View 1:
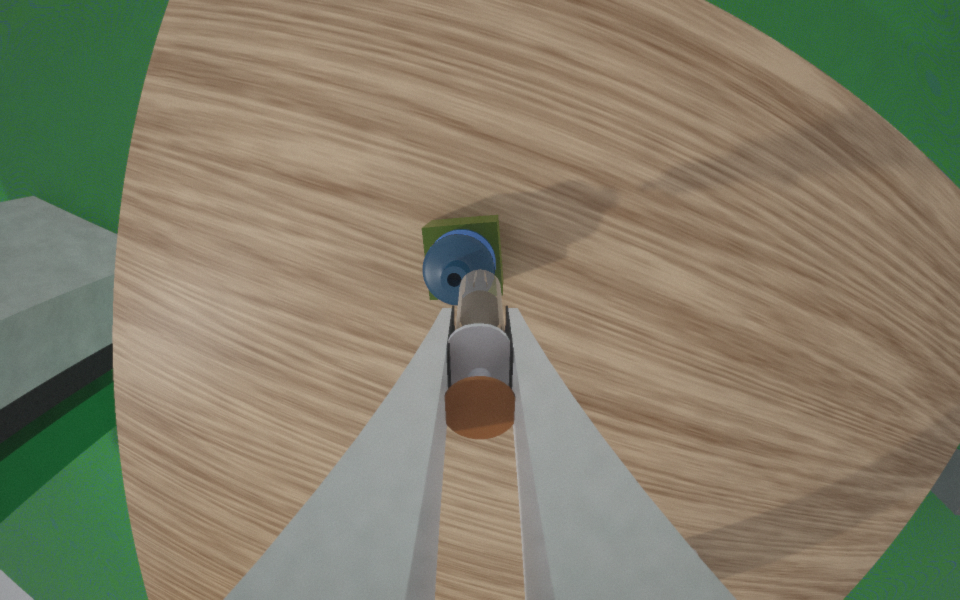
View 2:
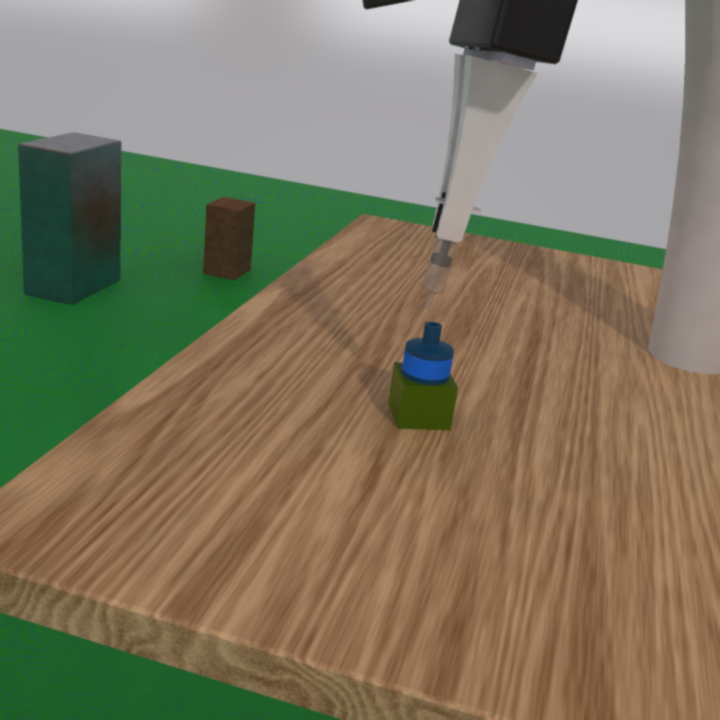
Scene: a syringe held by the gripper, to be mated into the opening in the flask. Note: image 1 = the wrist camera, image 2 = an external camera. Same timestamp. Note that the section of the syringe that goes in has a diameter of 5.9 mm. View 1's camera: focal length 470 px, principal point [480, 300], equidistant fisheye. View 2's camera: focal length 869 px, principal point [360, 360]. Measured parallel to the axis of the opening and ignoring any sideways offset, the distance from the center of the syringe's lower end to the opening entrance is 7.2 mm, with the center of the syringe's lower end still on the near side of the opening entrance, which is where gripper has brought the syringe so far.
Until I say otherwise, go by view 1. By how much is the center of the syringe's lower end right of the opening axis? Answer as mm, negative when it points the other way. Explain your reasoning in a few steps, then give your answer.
Tip at [480, 274], opening at [454, 279]
Gap along the axis ≈ 7.2 mm
Pushed straight in, it lands at [481, 270]
Its miss has a component of 27.1 px right
Scale that way ≈ 2.26 px/mm
Offset = 27.1 / 2.26 = 12.0 mm
So: 12.0
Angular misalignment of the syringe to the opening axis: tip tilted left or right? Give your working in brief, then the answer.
Tip at [480, 274]
50 mm back along its center line: [480, 331]
If it were straight, that would be at [471, 310]
The difference has a component of 8.6 px right
At about 3.07 px/mm, that's 8.6 / 3.07 = 2.8 mm
Its back end leans asin(2.8 / 50) = 3° that way, so its tip points left
So: left
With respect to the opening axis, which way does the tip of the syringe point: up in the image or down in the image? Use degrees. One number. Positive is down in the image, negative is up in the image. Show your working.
Tip at [480, 274]
50 mm back along its center line: [480, 331]
If it were straight, that would be at [471, 310]
The difference has a component of 21.2 px down in the image
At about 2.91 px/mm, that's 21.2 / 2.91 = 7.3 mm
Its back end leans asin(7.3 / 50) = 8° that way, so its tip points up in the image
So: -8
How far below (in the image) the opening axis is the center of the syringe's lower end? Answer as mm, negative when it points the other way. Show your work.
Tip at [480, 274], opening at [454, 279]
Gap along the axis ≈ 7.2 mm
Pushed straight in, it lands at [481, 270]
Its miss has a component of 9.6 px up in the image
Scale that way ≈ 2.2 px/mm
Offset = 9.6 / 2.2 = 4.4 mm
So: -4.4
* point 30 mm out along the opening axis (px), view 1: [445, 298]
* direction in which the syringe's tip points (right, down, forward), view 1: [0.00, -0.42, 0.91]
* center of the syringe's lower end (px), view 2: [426, 308]
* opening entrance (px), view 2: [433, 324]
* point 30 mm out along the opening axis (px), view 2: [440, 284]
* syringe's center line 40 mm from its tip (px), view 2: [442, 255]
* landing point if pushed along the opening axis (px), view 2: [425, 317]
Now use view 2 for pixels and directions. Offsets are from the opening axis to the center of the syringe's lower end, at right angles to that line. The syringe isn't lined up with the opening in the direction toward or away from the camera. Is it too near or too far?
Too far
